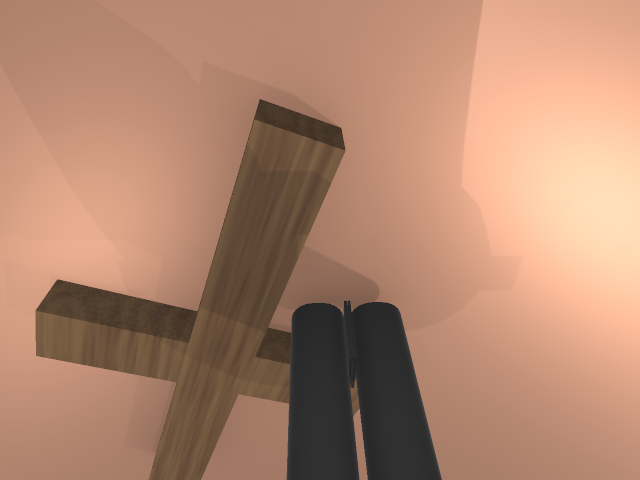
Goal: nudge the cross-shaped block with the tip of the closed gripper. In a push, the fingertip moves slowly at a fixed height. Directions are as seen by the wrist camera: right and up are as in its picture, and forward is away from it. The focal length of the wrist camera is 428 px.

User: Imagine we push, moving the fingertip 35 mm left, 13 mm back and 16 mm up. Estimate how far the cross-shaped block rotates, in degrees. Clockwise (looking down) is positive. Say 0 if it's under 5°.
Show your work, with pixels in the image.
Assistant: The push goes from (346, 316) to (198, 259).
In the image, it goes mostly left.
The center of mass is at (218, 353).
The push's line passes above the center of mass.
Pushing left, above the center of mass, turns it counterclockwise.
Answer: -28

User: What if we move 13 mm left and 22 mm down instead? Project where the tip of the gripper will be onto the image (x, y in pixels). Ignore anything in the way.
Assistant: (298, 402)
